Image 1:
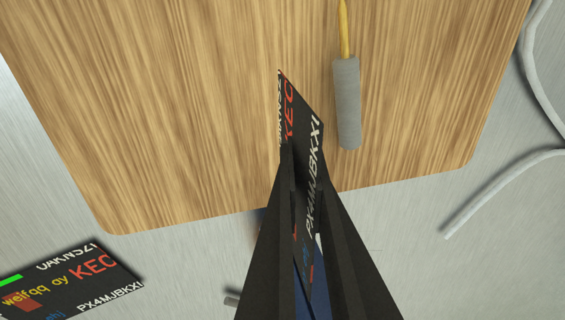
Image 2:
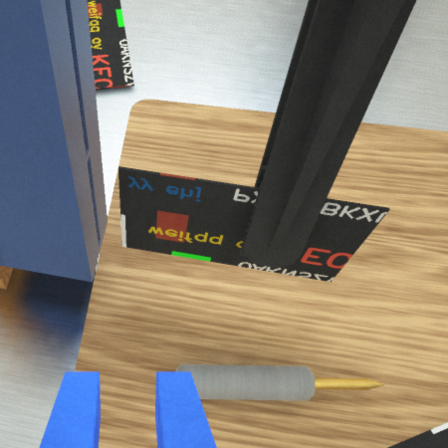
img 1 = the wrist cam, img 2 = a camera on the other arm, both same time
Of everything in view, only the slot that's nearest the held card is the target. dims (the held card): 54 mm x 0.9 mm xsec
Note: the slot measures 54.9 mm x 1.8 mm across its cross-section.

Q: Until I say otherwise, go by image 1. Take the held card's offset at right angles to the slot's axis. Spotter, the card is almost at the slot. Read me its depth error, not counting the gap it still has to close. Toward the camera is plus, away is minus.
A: -2.3 mm
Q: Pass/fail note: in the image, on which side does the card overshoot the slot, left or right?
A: Left
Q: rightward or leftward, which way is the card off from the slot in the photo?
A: leftward
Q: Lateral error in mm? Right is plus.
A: -2.2 mm
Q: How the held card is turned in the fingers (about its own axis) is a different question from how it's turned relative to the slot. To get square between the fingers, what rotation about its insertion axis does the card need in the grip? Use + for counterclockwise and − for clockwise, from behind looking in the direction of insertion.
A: -13°
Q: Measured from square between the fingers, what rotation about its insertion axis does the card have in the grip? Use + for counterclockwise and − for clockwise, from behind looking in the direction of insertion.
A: 13°
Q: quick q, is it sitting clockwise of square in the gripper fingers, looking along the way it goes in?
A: no
